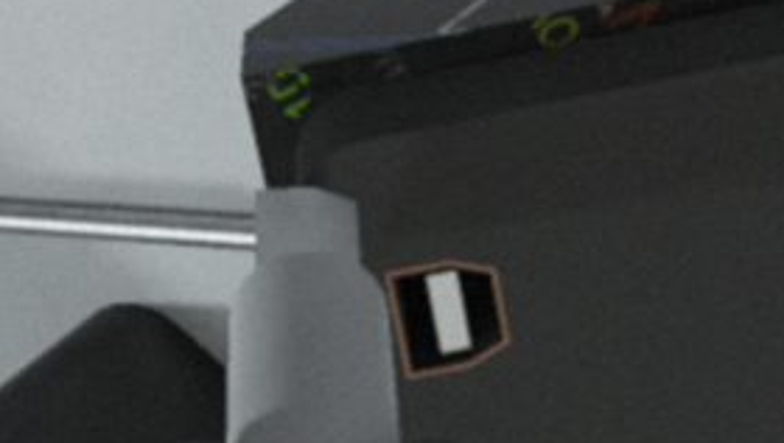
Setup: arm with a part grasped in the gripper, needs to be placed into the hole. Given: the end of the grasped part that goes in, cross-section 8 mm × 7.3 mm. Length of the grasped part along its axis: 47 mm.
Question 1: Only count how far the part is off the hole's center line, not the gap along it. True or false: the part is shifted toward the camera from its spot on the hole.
True
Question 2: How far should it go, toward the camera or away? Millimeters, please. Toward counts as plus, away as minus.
-9 mm
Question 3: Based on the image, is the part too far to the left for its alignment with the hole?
Yes
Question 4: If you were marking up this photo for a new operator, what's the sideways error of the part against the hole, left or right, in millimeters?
Left, 10 mm
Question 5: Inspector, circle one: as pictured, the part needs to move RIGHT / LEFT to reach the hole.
Right
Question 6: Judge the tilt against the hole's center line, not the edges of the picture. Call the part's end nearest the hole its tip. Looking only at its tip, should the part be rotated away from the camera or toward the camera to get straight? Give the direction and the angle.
Away from the camera, 8°
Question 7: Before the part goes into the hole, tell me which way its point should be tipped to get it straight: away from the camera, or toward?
Away
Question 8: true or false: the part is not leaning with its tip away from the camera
true
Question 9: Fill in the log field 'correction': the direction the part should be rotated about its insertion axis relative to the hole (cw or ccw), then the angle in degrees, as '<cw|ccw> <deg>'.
ccw 11
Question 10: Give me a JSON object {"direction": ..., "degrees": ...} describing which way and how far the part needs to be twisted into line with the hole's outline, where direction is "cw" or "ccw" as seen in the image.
{"direction": "ccw", "degrees": 11}
